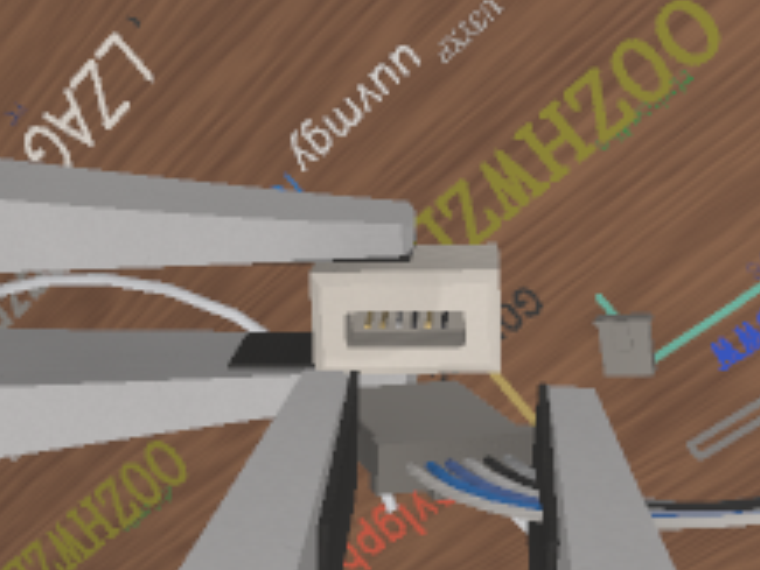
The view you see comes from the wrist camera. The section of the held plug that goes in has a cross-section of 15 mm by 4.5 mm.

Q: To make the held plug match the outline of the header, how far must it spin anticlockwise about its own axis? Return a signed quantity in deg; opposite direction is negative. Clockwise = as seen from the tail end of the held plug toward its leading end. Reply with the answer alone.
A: +4.8
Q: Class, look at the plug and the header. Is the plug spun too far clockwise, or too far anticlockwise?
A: clockwise
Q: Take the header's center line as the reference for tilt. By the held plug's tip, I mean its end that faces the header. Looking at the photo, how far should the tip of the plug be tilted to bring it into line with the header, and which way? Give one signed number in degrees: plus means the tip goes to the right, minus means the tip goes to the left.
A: 23.4°
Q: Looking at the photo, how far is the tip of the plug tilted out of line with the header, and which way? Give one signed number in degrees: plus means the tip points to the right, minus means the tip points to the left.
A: -23.4°
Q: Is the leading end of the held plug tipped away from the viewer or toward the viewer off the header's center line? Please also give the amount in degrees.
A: away, 5.4 degrees
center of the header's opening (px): [405, 329]
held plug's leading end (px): [392, 403]
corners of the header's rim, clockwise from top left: [344, 312], [464, 310], [465, 347], [346, 348]
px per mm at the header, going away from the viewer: 7.4
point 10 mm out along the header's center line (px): [400, 353]
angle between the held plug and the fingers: 26.8 degrees
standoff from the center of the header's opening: 27.4 mm
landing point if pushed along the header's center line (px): [405, 329]
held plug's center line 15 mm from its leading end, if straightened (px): [382, 457]
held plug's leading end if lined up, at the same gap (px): [391, 403]
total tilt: 23.9 degrees
